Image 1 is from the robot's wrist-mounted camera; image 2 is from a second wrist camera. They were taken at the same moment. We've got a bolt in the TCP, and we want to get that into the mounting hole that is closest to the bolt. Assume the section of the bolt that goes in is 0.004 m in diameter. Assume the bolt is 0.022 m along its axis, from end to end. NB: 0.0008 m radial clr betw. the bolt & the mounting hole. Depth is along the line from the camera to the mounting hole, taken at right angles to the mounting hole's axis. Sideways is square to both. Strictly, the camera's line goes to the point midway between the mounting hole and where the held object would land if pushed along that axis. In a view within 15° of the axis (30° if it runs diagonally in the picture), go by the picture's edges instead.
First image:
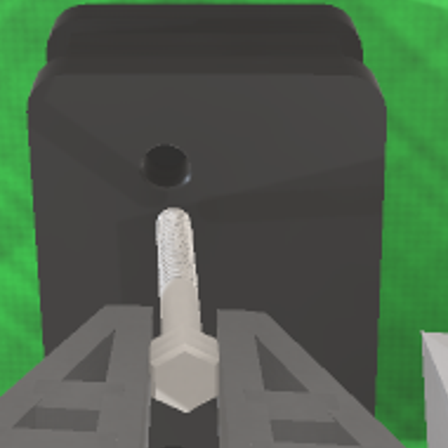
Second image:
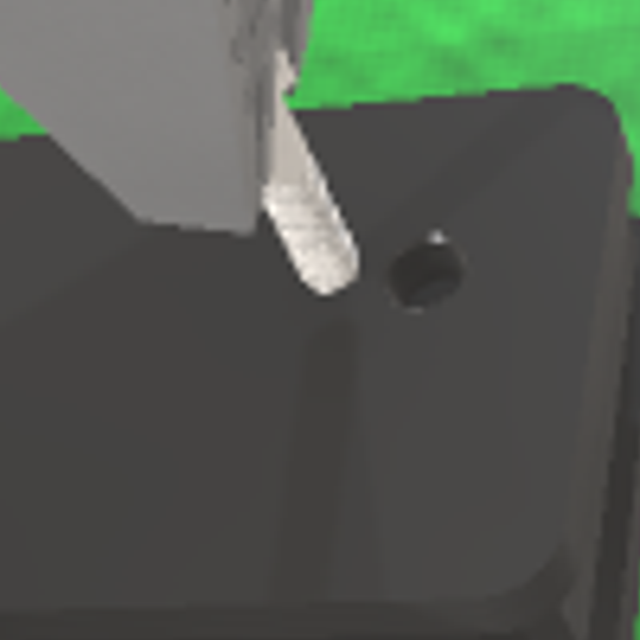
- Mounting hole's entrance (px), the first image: (165, 168)
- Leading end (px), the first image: (173, 222)
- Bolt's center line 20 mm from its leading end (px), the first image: (184, 366)
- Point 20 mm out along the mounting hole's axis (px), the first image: (159, 307)
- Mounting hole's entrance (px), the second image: (424, 271)
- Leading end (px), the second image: (331, 267)
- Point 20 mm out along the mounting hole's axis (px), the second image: (322, 59)
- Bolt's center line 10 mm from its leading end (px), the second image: (285, 175)
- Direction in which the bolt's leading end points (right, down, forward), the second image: [0.22, 0.53, 0.82]
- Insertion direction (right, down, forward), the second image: [0.27, 0.59, 0.76]
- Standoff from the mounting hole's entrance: 2 mm
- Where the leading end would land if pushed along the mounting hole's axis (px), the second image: (341, 287)
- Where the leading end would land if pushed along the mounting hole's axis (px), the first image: (173, 210)
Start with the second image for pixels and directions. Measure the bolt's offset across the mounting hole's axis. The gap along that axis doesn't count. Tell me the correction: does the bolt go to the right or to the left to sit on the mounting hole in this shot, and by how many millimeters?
To the right, 5 millimeters
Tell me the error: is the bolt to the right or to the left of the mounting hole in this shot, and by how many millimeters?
To the left, 5 millimeters
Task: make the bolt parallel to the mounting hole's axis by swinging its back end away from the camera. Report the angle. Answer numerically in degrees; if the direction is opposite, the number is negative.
5
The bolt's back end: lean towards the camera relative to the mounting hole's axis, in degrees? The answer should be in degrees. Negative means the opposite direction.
5
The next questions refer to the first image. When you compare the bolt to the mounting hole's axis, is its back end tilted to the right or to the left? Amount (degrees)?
Right, 4°
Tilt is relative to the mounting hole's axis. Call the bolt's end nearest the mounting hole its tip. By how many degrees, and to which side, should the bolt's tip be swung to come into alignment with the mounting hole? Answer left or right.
4 degrees, right
